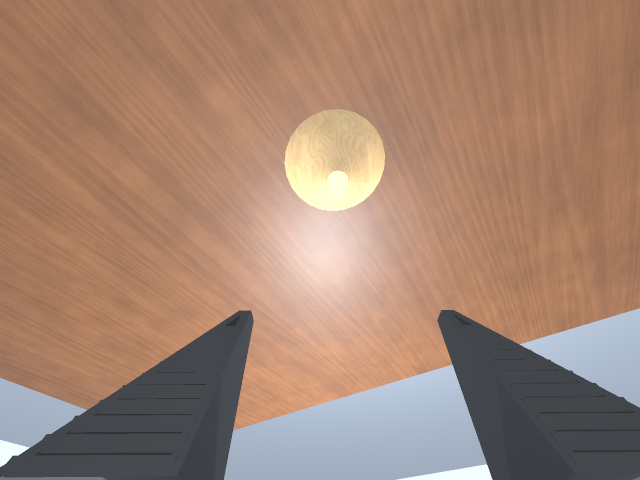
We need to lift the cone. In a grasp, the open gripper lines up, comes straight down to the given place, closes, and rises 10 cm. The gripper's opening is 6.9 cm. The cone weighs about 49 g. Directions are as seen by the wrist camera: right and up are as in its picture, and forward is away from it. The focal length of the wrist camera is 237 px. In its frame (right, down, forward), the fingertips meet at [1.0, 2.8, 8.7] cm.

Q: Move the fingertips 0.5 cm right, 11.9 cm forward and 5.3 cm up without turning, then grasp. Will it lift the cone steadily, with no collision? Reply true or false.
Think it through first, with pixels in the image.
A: Open fingertips: [297, 211] and [375, 211]
Their height above the table: 1.3 cm
Way in: clear.
Between the pads: nothing. They close 0.3 cm to the side of it.
Answer: false

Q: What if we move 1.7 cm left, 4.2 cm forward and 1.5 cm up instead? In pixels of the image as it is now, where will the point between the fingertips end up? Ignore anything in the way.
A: [305, 264]

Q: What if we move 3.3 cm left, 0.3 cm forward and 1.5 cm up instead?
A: [259, 274]

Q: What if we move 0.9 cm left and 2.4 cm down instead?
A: [323, 380]

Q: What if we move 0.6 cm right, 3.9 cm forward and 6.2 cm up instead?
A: [349, 176]

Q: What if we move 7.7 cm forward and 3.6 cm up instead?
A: [333, 228]

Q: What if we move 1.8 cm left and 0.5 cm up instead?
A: [298, 303]

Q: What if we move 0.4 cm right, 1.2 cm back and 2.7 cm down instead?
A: [362, 413]
